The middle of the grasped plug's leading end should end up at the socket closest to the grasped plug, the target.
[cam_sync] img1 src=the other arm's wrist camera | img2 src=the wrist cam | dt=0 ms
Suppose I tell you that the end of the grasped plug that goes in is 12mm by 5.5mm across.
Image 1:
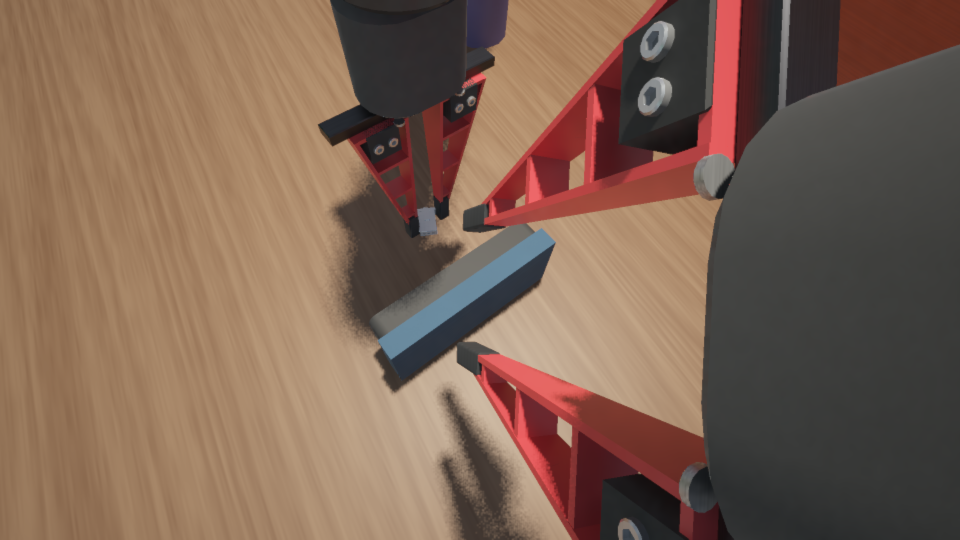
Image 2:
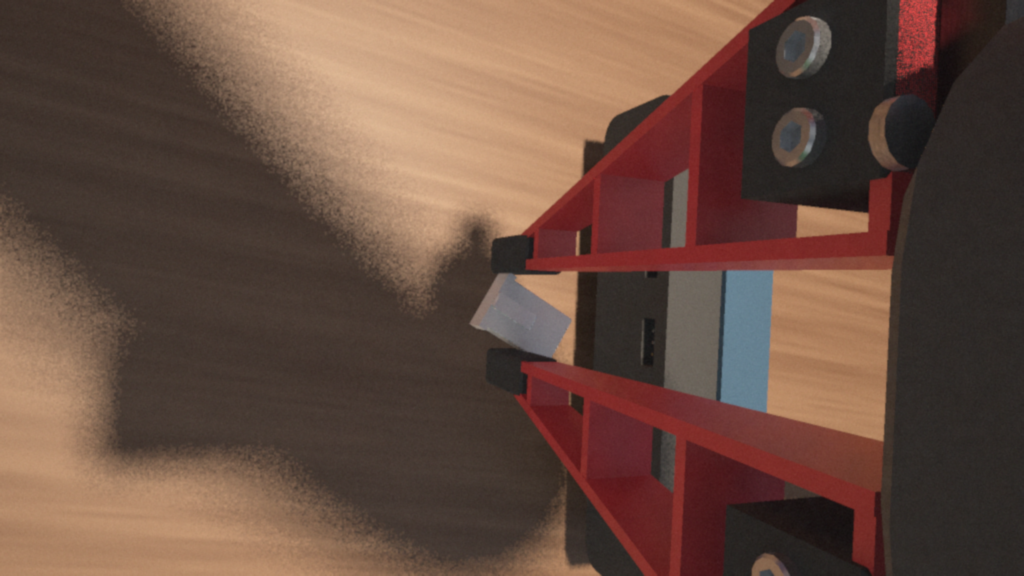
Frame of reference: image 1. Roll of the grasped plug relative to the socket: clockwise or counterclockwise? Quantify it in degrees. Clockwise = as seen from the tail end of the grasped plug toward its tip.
0 degrees
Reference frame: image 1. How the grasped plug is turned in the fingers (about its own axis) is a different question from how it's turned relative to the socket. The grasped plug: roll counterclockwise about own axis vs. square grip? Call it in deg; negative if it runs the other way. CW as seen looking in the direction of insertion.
0
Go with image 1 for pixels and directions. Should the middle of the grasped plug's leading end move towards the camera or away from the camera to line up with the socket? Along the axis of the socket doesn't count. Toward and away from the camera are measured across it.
away
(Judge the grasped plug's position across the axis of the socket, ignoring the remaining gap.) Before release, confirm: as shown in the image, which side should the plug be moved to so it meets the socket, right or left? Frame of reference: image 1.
Left
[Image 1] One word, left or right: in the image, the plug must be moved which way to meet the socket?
left
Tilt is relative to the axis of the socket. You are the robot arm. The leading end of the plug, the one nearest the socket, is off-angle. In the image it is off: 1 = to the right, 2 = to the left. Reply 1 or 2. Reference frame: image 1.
2
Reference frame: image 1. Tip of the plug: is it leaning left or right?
Left.
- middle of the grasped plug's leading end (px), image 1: [428, 233]
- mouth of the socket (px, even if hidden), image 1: [453, 268]
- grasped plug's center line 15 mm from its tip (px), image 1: [426, 215]
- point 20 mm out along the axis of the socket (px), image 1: [436, 248]
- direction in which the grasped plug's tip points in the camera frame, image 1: [0.16, 0.89, -0.43]
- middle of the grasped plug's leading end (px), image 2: [555, 341]
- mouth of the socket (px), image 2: [647, 342]
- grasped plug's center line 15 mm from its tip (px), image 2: [503, 307]
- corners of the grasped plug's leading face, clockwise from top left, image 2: [562, 317], [573, 319], [547, 365], [537, 362]
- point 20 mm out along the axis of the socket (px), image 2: [577, 341]
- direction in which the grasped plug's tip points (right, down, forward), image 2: [0.78, 0.52, 0.34]
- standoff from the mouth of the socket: 0.0294 m
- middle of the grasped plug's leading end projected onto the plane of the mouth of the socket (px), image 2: [663, 343]
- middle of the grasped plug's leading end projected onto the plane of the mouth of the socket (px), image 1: [454, 263]
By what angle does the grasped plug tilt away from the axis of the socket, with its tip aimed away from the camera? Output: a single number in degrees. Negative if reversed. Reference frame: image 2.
4
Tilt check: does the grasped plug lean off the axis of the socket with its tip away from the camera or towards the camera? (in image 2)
away
